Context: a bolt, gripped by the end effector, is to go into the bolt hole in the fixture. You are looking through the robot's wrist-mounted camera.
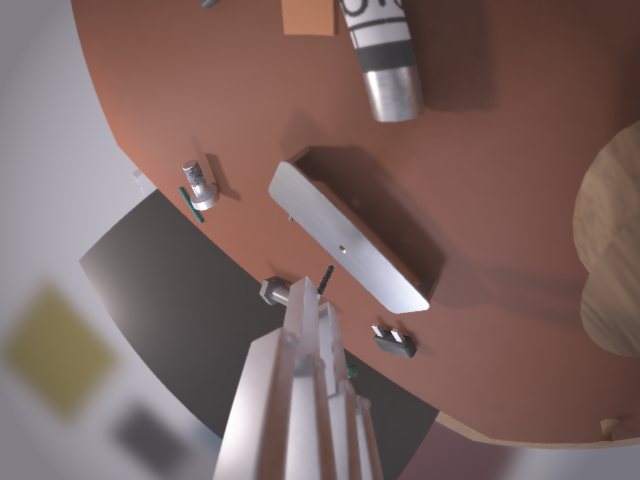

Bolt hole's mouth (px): (341, 248)
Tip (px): (332, 265)
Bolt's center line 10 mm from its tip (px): (324, 282)
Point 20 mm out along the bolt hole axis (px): (320, 274)
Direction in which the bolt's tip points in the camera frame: [0.43, -0.90, 0.03]
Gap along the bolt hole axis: 13.3 mm
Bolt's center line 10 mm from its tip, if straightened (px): (321, 279)
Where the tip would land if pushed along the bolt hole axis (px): (346, 248)

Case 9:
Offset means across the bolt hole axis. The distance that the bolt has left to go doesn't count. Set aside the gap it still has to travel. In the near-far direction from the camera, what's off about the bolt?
It's too near the camera.

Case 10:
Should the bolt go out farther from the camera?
Yes

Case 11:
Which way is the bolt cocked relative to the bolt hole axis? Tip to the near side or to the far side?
Near side

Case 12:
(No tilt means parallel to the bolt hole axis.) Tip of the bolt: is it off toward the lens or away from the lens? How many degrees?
Toward the lens, 28°
